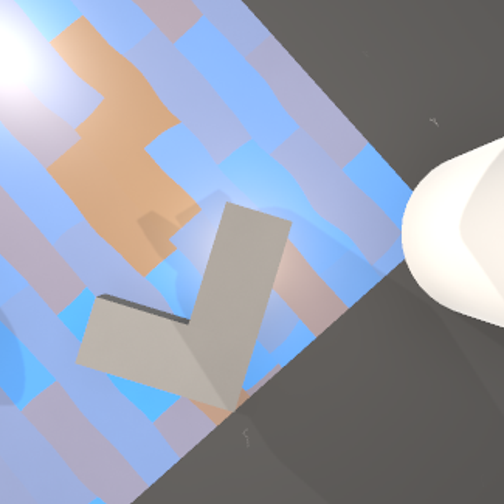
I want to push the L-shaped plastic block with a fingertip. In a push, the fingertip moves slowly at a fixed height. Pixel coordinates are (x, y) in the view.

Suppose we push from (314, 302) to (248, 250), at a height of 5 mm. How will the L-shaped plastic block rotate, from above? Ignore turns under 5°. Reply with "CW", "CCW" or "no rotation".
CCW
